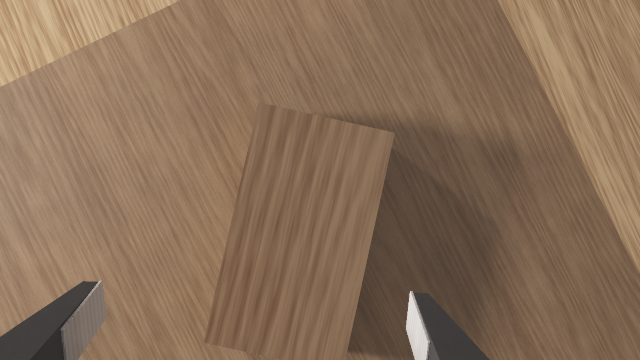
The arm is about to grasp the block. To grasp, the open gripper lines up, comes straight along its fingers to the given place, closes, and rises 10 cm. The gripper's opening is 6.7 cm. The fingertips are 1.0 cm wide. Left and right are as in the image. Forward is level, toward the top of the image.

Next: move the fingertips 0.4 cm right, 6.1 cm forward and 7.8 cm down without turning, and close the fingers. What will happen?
The fingers miss it, and close on air.
